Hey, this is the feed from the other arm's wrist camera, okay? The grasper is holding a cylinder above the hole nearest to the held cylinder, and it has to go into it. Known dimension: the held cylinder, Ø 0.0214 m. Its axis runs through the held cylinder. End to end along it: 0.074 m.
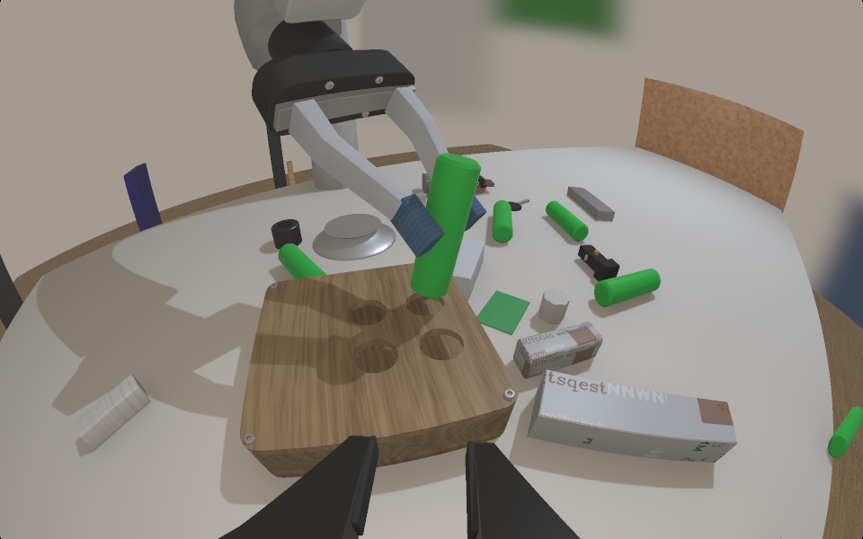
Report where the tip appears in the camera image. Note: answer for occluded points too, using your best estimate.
x=428, y=289

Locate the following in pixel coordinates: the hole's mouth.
x=424, y=303

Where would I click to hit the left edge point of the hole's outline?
x=405, y=303

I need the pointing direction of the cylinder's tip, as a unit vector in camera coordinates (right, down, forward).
[-0.20, 0.84, 0.51]

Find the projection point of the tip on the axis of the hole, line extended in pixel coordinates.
x=424, y=286

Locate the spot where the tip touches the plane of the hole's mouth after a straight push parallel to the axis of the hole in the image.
x=428, y=305

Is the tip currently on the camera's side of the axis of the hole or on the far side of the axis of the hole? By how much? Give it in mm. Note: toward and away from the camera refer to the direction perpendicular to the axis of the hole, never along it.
camera's side, 2.2 mm

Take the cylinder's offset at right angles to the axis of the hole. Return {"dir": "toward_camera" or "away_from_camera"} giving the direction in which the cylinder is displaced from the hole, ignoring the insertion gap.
{"dir": "toward_camera"}

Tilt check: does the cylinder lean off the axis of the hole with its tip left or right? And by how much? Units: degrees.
left, 11 deg

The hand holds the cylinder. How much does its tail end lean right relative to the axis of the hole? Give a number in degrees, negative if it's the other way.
+11
